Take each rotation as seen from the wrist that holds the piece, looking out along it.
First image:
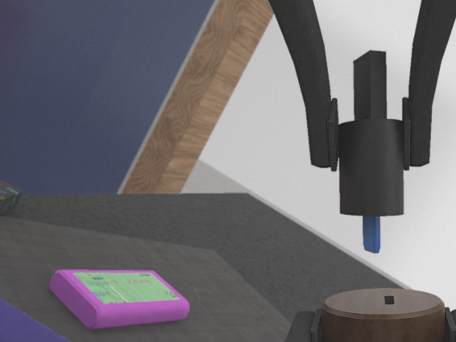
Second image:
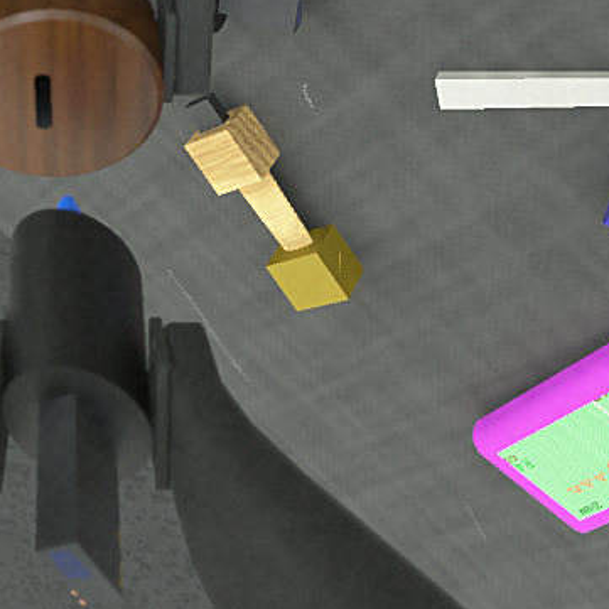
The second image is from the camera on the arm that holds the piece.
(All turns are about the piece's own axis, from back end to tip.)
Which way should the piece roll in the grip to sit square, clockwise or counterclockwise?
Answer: Clockwise
